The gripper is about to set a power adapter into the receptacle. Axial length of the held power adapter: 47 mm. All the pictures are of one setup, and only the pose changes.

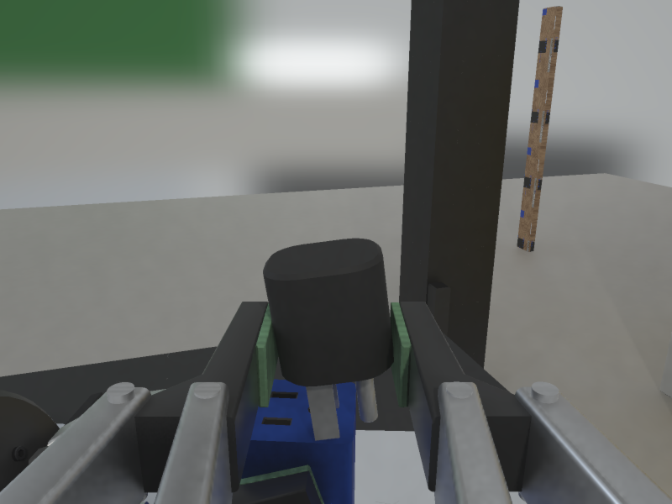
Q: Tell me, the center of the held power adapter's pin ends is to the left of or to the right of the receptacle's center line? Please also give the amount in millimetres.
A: Right, 13 mm
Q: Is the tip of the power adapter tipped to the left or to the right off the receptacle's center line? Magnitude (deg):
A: Right, 8°
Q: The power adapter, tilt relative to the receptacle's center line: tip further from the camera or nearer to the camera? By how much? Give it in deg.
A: 0°
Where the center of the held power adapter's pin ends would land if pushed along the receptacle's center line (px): (347, 429)

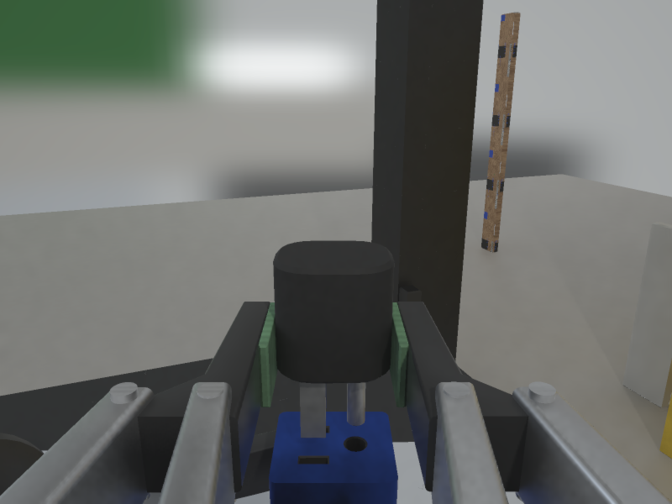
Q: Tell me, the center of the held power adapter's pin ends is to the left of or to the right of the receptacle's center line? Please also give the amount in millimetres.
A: 0 mm
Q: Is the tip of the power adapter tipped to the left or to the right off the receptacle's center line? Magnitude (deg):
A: 0°
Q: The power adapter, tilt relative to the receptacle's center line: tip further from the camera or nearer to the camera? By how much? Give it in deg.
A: 0°
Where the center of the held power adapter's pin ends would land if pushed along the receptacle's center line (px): (333, 443)

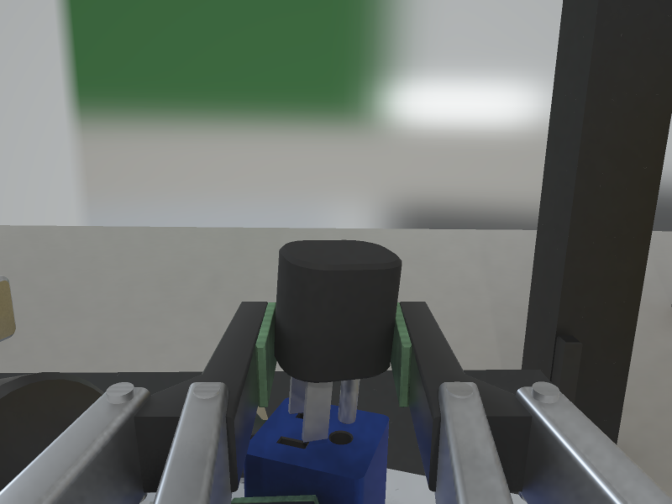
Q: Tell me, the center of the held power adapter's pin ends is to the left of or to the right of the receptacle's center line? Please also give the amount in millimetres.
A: Right, 1 mm
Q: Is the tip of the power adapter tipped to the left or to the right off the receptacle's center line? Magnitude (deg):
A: Left, 4°
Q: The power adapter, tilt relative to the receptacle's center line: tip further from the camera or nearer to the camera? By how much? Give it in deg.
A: Further, 1°
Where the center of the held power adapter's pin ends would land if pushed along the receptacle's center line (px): (325, 435)

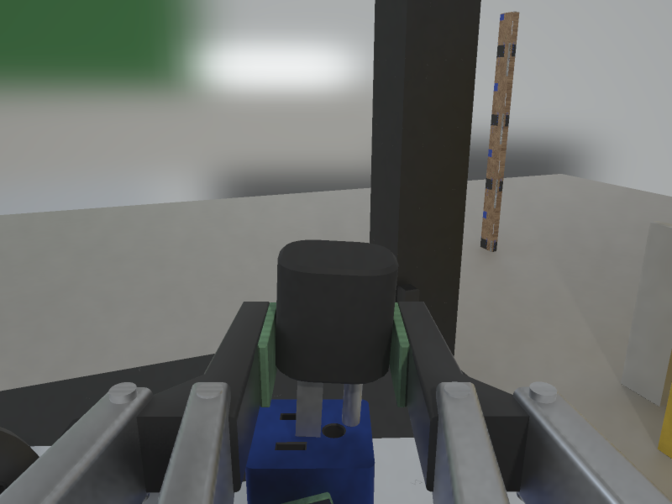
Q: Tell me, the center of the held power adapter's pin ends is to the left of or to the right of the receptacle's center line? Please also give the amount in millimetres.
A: Right, 4 mm
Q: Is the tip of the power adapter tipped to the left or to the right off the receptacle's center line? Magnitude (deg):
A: Left, 3°
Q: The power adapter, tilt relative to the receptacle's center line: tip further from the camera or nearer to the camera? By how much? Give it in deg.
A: 0°
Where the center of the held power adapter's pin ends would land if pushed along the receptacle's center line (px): (328, 431)

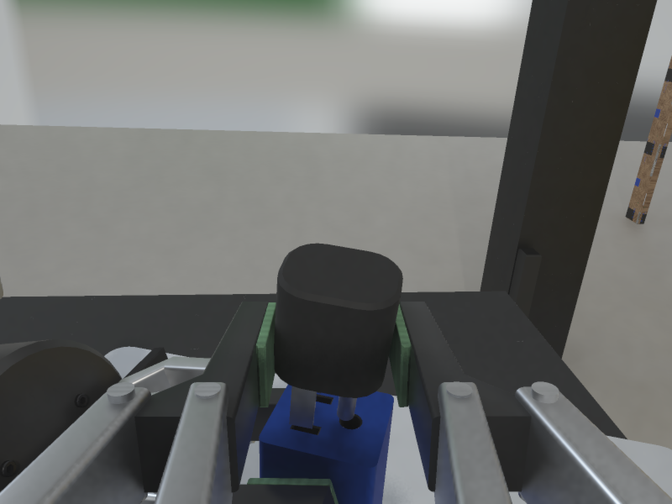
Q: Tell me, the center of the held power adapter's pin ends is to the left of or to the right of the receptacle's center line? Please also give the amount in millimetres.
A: Left, 2 mm
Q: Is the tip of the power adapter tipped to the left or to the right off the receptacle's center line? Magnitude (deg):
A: Left, 3°
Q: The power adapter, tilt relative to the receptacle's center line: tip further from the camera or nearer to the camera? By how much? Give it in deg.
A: Further, 7°
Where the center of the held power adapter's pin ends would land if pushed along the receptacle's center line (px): (323, 417)

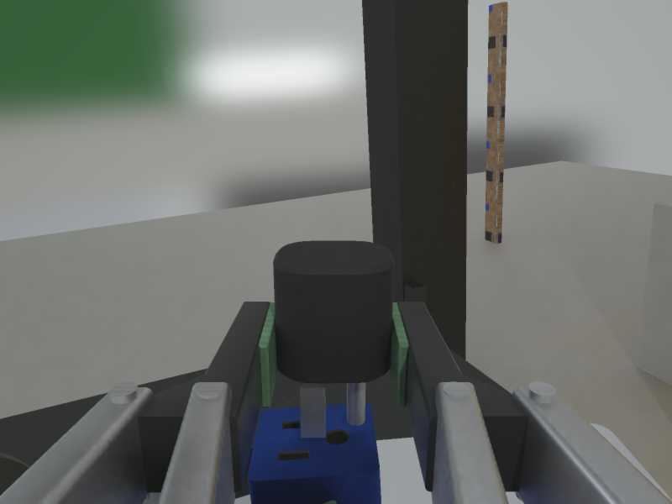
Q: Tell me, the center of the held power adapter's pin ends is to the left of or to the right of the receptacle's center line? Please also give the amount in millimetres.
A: Right, 5 mm
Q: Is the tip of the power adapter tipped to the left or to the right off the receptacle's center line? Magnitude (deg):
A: Left, 4°
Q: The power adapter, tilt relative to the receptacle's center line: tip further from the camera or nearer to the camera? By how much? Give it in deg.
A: Further, 1°
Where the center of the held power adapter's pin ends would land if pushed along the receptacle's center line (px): (334, 431)

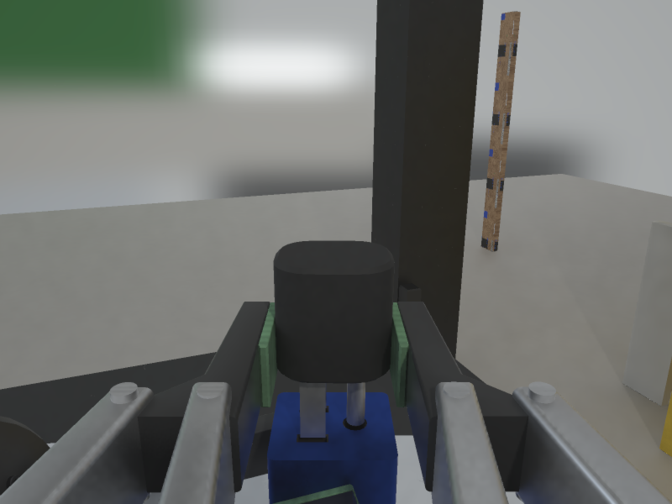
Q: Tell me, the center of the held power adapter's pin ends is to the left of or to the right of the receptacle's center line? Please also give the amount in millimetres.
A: 0 mm
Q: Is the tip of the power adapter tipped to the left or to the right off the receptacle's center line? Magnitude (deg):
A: 0°
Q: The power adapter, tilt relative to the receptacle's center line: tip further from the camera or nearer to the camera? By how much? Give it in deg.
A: 0°
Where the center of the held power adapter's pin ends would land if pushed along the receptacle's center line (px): (333, 423)

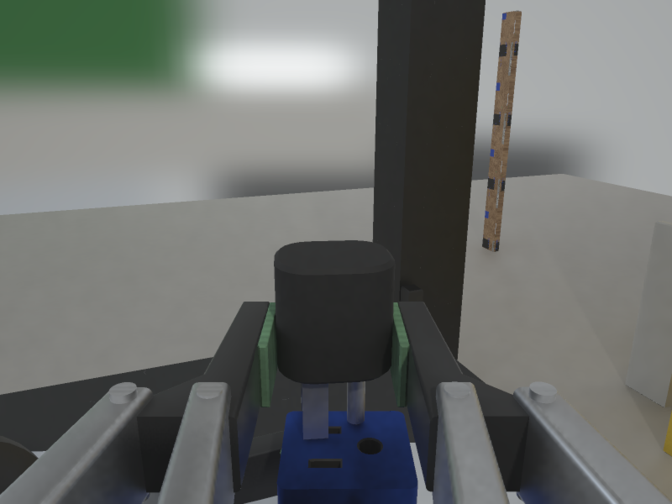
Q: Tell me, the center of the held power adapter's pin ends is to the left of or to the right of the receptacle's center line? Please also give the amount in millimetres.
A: Left, 3 mm
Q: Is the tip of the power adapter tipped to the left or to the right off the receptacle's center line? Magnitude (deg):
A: 0°
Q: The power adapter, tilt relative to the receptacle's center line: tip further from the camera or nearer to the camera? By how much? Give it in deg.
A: 0°
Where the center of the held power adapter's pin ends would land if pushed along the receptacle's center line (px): (333, 422)
